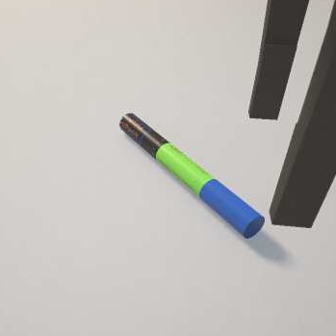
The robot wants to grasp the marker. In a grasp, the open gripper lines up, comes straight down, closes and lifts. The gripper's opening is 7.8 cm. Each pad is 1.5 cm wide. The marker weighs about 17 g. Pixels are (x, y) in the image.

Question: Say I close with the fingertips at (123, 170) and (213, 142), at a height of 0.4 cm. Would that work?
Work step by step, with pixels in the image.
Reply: Way in: clear.
The fingers overlap it by 1.2 cm from their tips.
Width at the pads: 1.5 cm
Once gripped, the pads press on it head-on.
Weight: about 17 g
Center of mass: (181, 166), 1.9 cm horizontally from the middle of where it's gripped
The pads can hold that.
Answer: Yes.
